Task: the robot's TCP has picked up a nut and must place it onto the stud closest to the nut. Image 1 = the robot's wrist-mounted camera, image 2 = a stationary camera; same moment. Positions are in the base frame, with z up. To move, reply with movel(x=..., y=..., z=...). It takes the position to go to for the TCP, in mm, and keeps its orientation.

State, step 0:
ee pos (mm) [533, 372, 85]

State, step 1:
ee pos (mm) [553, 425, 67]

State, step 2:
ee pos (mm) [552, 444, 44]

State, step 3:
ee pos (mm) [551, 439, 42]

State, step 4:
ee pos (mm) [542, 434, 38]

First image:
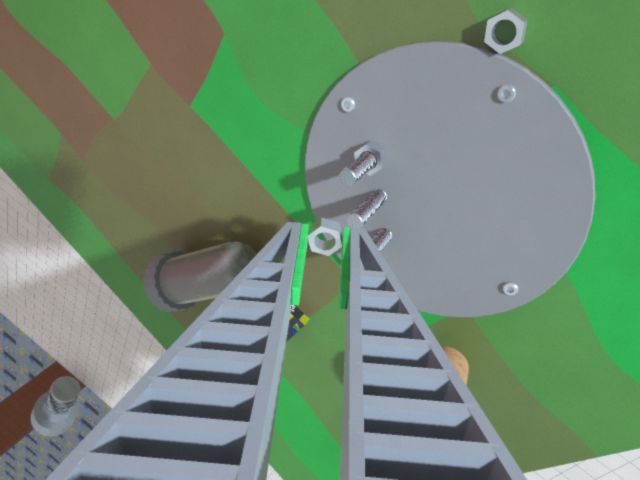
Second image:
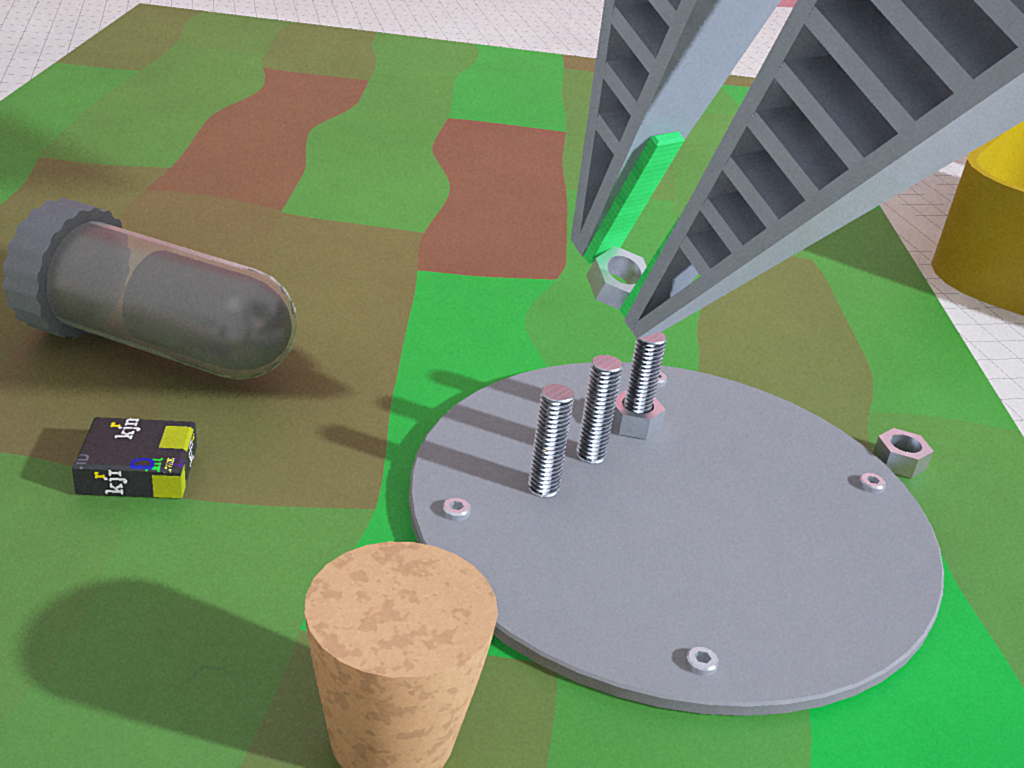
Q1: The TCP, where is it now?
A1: [542, 434, 38]

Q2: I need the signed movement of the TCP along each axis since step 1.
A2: [-11, 9, -29]

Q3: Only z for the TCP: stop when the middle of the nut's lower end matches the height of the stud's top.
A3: movel(x=542, y=434, z=25)
